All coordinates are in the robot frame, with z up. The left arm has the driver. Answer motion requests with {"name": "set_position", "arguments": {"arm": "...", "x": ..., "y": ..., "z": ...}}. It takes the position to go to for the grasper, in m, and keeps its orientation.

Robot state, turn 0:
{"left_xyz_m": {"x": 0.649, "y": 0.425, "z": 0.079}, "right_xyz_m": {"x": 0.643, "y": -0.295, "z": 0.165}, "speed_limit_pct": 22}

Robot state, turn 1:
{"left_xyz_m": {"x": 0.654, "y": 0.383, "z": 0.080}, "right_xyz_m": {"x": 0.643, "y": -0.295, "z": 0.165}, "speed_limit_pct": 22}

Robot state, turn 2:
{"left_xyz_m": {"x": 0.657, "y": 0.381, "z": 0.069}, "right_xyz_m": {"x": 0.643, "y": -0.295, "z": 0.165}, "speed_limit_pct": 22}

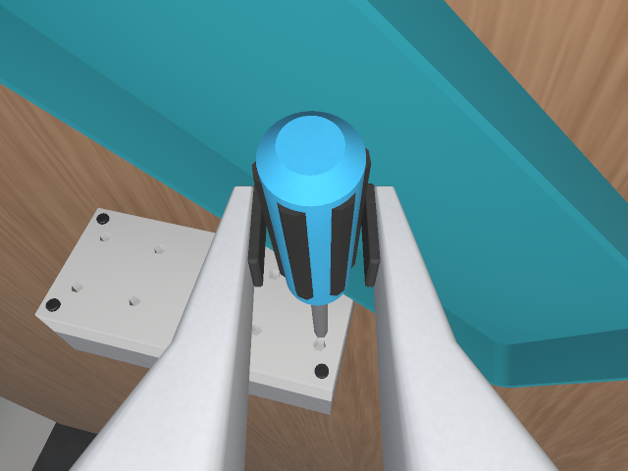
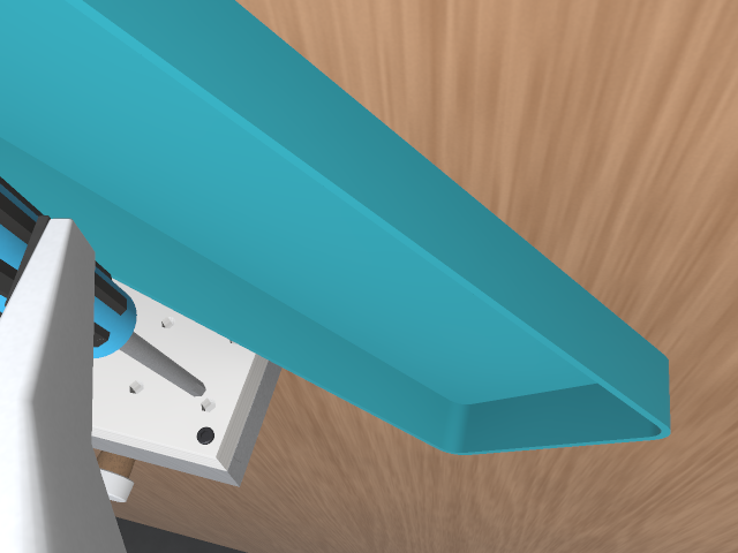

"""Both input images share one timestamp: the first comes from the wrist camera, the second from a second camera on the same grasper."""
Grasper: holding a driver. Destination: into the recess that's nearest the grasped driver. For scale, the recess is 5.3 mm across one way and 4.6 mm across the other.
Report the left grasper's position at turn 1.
{"x": 0.654, "y": 0.383, "z": 0.080}
